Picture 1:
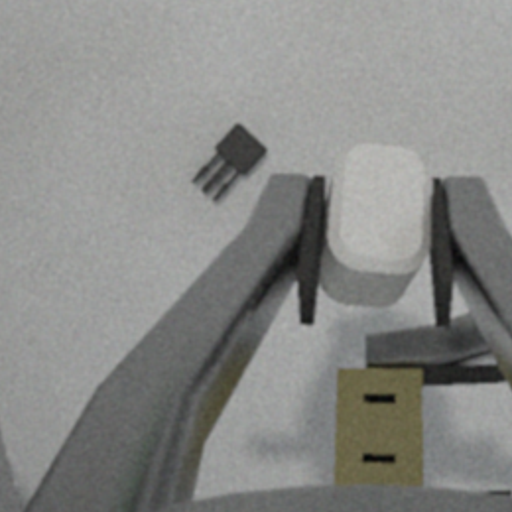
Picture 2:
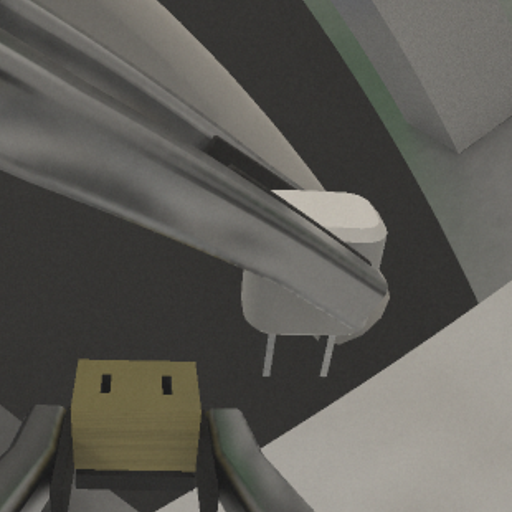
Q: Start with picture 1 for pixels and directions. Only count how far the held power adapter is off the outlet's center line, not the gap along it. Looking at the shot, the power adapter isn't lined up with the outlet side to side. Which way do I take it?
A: Right
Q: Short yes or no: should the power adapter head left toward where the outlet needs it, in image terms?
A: No
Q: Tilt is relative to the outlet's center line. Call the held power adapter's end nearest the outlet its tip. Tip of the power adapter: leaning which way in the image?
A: Left
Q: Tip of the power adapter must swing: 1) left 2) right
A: 2
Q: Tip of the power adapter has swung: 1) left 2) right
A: 1
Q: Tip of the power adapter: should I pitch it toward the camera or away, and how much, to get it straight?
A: Toward, 3°
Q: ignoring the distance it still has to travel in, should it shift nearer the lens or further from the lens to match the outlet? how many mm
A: nearer the lens, 34 mm
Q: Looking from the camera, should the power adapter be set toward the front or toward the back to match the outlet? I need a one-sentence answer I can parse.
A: It should be set toward the front.
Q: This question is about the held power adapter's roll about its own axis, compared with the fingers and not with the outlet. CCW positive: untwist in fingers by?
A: +3°
